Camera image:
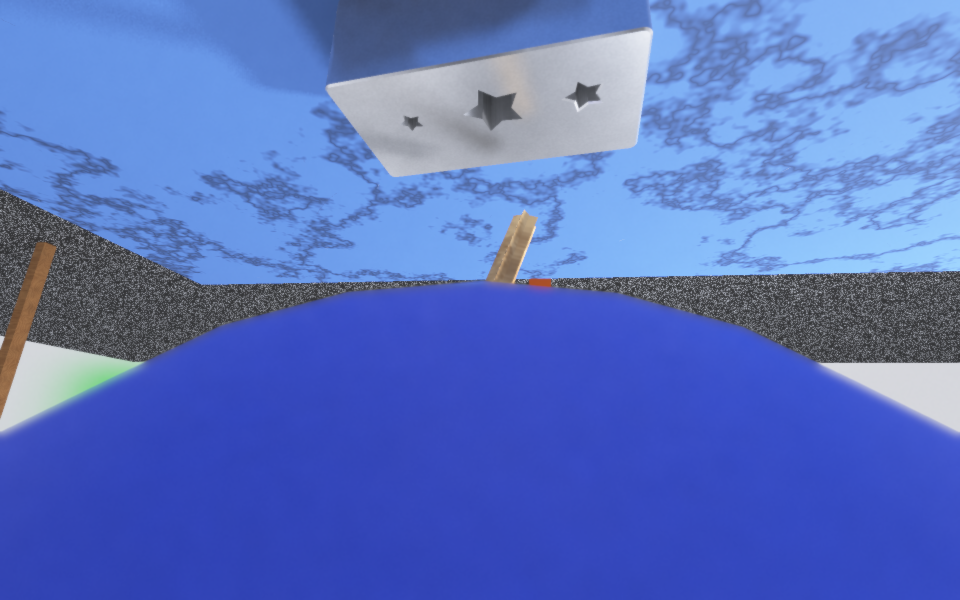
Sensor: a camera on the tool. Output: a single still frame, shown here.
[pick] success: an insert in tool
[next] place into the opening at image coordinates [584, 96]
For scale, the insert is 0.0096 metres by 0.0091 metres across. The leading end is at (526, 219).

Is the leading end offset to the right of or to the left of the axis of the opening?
Left
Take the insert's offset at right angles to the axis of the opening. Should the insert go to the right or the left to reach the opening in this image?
The right
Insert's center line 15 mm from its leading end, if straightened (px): (527, 256)
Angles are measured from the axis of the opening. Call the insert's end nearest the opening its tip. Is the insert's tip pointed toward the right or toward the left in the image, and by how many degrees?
Toward the right, 16°
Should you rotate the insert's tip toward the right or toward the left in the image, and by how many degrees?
Toward the left, 16°
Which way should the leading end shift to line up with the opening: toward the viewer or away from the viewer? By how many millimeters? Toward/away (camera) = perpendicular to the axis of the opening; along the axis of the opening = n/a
33.8 mm toward
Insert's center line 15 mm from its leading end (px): (514, 249)
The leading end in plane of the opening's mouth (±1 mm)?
No
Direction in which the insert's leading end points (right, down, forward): [0.35, -0.80, 0.49]
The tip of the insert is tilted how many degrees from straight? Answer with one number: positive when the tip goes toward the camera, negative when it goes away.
-17°
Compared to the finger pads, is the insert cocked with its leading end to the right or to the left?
Right
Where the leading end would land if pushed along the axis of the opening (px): (525, 165)
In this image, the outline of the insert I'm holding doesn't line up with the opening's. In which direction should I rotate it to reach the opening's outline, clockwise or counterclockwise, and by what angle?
Counterclockwise, 13°.
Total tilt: 24°
